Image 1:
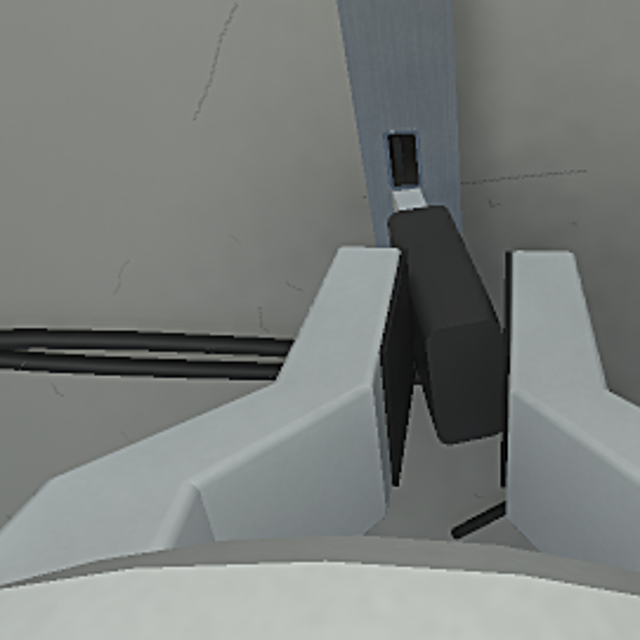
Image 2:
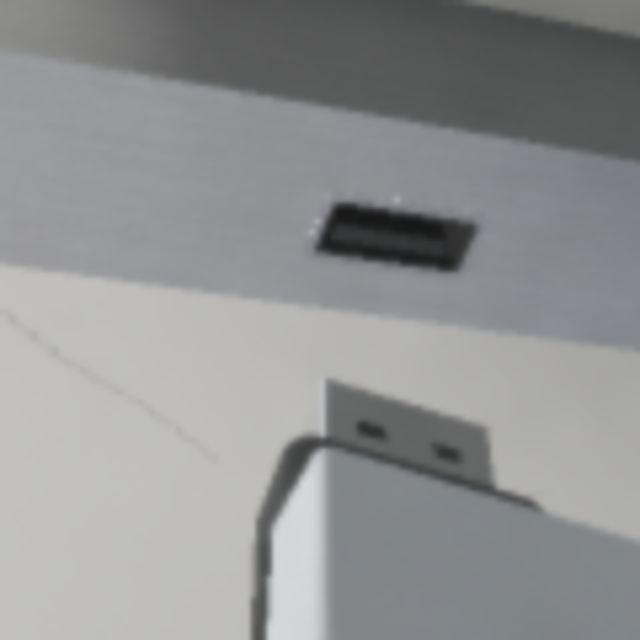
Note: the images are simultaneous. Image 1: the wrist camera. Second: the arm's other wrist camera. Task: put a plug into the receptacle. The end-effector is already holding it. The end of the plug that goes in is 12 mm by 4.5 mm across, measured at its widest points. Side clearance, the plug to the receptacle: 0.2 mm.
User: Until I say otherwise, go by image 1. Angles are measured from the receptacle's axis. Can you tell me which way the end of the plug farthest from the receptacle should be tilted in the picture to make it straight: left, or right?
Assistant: Left
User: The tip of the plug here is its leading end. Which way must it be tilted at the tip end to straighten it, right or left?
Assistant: right
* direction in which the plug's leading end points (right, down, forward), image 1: [-0.27, -0.53, 0.81]
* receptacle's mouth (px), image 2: (397, 237)
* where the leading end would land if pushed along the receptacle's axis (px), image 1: (403, 127)
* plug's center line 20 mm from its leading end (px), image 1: (433, 288)
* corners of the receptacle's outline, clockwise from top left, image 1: (387, 134), (414, 132), (419, 184), (393, 186)
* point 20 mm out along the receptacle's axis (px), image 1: (409, 239)
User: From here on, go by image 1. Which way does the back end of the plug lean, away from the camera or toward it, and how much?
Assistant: Toward the camera, 18 degrees.
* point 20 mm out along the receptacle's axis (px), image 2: (473, 409)
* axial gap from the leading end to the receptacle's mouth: 24 mm
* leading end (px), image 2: (395, 428)
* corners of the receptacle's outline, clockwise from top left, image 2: (334, 200), (480, 223), (457, 273), (312, 252)
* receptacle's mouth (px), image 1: (403, 160)
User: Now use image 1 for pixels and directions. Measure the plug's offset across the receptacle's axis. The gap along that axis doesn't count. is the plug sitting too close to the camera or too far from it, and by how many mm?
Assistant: too close to the camera, 8 mm
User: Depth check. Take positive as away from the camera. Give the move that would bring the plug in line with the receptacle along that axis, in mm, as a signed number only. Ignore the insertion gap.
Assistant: +8
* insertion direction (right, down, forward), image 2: [-0.28, -0.71, 0.64]
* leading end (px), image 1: (410, 224)
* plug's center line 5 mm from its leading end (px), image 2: (397, 465)
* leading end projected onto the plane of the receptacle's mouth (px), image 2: (309, 218)
